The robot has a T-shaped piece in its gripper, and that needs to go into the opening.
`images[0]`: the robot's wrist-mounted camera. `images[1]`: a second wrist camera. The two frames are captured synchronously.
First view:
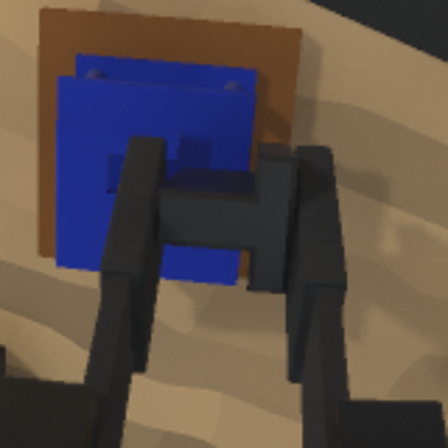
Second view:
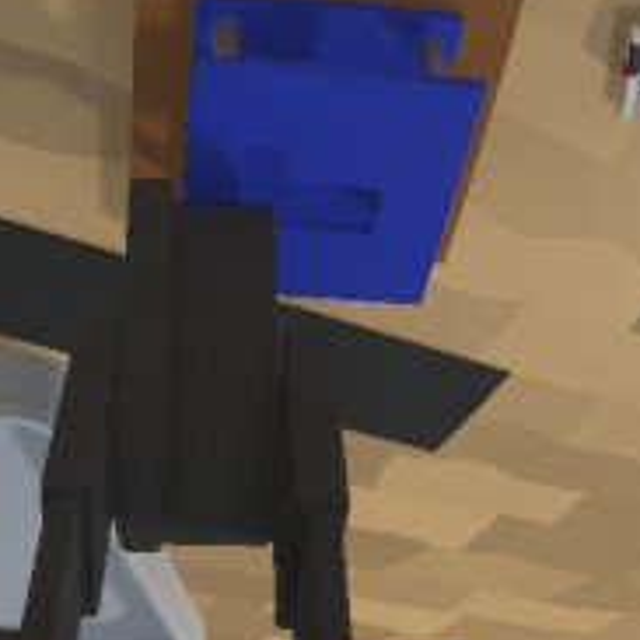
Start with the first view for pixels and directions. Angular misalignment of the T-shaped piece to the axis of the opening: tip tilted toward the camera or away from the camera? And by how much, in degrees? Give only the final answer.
17.9 degrees away
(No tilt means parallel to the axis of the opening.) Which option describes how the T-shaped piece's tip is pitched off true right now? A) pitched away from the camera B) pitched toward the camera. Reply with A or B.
A
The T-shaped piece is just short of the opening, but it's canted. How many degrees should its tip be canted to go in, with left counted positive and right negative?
+3.5°
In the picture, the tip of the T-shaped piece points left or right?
right
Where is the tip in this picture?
[233, 190]
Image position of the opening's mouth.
[157, 178]
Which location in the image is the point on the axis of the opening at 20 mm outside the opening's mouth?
[147, 214]
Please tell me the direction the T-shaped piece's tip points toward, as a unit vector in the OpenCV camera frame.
[0.08, 0.00, 1.00]
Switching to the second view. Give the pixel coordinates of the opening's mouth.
[308, 207]
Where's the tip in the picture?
[201, 213]
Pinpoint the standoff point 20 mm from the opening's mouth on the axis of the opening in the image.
[314, 290]
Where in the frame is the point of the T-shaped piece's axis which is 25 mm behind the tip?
[199, 351]
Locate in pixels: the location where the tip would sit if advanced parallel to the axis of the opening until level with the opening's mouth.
[202, 200]
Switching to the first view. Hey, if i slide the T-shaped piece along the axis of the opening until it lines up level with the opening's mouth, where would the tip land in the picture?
[234, 184]
